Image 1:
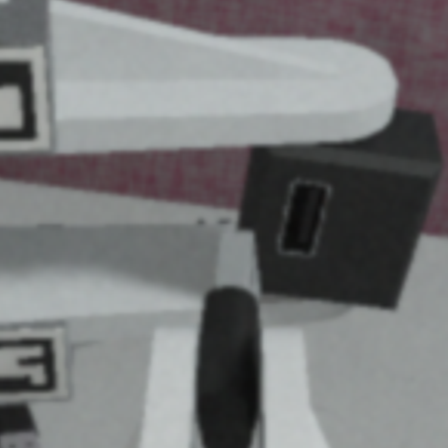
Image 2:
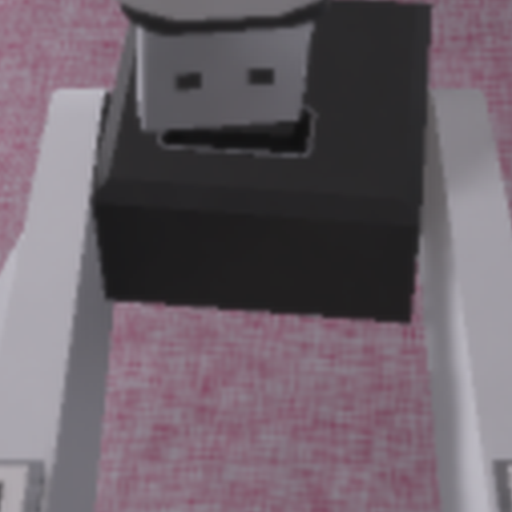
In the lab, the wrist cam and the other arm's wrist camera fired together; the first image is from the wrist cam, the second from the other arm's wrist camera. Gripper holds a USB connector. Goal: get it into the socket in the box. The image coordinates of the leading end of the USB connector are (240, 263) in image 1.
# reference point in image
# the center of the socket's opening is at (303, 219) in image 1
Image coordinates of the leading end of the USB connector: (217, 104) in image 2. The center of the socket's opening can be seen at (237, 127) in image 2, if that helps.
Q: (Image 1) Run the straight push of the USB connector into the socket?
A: Not yet. Swing the USB connector's tail end 3° to the right and 4° nearer to the camera, pivoting on its tip. Roll it 14° clockwise, as seen from its tail end. Move the USB connector 9.1 mm to the right and 1.7 mm further from the camera. Then push it straight in.

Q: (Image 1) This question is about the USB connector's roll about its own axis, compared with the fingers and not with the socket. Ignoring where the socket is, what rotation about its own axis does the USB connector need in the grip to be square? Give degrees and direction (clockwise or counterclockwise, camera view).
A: 6° clockwise

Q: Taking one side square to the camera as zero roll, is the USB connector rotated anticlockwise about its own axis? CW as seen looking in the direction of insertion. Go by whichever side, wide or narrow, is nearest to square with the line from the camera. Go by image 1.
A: yes

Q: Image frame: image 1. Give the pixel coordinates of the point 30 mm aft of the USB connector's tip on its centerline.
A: (223, 425)

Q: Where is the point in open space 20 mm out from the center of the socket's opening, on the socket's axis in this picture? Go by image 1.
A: (306, 303)

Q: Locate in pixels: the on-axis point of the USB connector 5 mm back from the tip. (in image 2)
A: (220, 61)

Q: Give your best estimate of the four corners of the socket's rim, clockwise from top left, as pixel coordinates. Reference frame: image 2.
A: (169, 100), (312, 110), (307, 155), (160, 144)

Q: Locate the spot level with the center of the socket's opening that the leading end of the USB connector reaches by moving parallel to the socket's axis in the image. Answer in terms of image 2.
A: (224, 211)

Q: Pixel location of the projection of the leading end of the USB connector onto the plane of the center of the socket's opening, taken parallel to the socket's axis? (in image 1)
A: (241, 210)

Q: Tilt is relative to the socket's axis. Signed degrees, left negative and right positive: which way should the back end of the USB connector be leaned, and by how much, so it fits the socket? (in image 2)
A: -4°

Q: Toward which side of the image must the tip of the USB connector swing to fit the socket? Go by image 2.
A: Right
